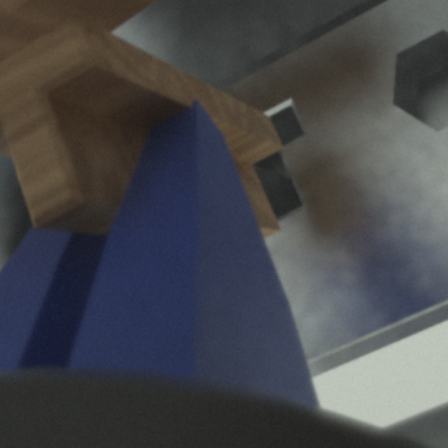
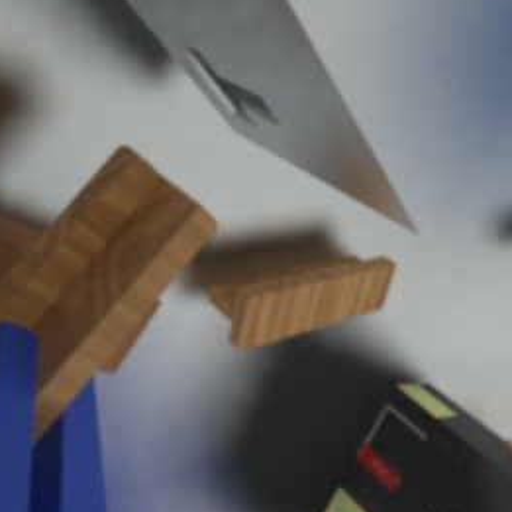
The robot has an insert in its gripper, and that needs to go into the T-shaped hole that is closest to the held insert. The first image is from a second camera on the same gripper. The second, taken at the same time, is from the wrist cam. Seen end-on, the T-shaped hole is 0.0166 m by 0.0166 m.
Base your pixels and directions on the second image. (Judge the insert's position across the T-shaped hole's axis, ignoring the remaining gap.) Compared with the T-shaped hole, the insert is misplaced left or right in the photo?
Right
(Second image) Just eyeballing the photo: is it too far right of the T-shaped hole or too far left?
It's too far right.
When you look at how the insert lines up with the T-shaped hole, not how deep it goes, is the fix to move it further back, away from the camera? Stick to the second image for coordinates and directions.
Yes
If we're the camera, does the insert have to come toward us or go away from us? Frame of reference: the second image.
away from us
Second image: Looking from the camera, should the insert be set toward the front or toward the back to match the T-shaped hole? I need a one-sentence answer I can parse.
It should be set toward the back.
